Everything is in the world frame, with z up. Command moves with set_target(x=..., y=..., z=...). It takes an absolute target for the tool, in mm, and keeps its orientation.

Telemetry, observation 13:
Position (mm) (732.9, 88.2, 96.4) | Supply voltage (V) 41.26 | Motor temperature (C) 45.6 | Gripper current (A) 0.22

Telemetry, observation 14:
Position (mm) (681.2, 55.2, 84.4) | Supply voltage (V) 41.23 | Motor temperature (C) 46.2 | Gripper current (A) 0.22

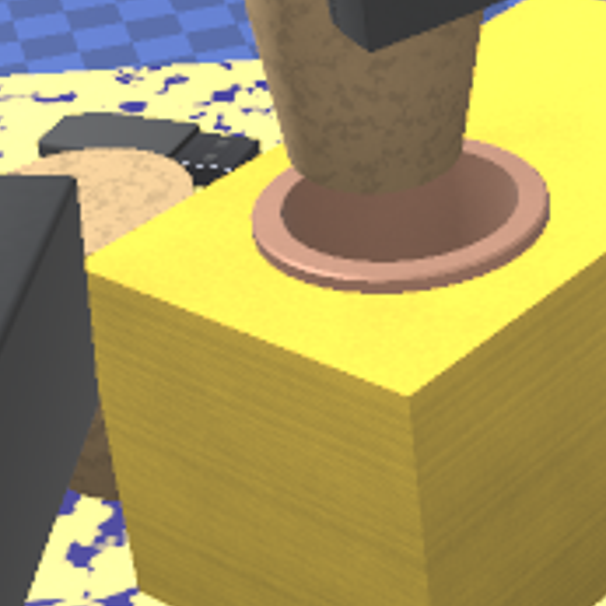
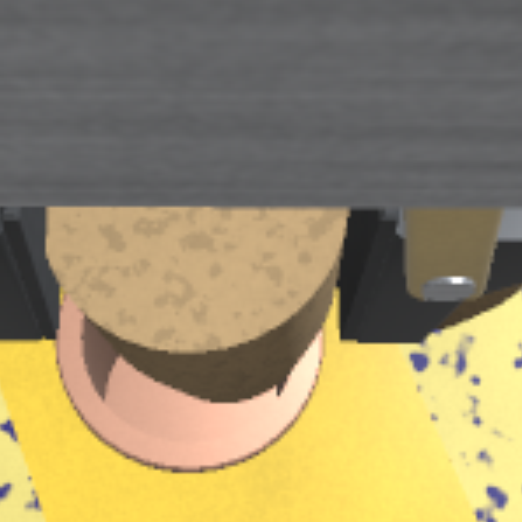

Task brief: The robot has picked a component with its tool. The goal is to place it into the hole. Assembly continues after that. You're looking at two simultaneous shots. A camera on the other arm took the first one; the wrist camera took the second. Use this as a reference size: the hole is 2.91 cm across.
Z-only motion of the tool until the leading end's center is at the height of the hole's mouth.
set_target(x=681.2, y=55.2, z=78.7)
